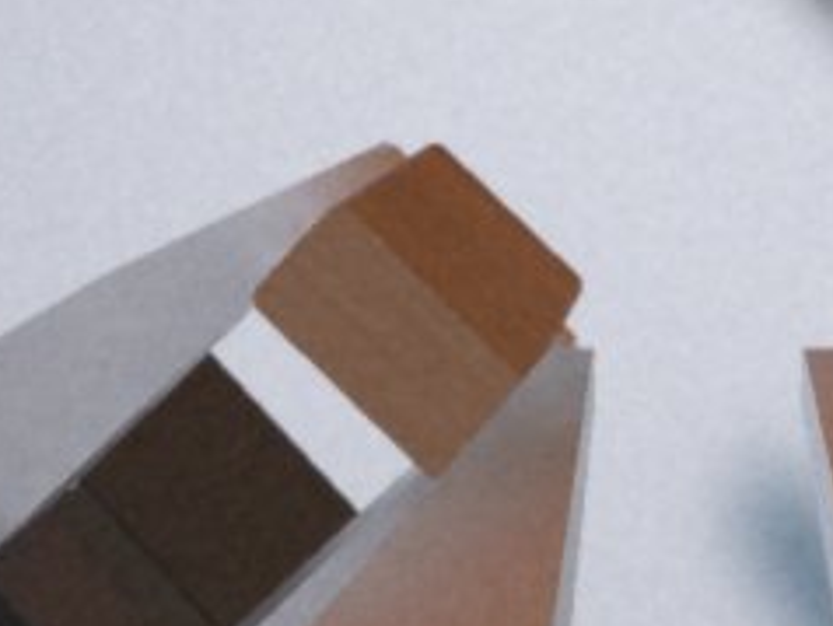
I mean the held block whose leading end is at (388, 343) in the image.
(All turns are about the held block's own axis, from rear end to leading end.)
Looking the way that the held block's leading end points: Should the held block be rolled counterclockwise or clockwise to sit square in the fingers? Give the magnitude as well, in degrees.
Counterclockwise, 3.0°

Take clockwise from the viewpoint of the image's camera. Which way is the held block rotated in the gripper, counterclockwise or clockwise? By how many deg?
Counterclockwise, 3.0°
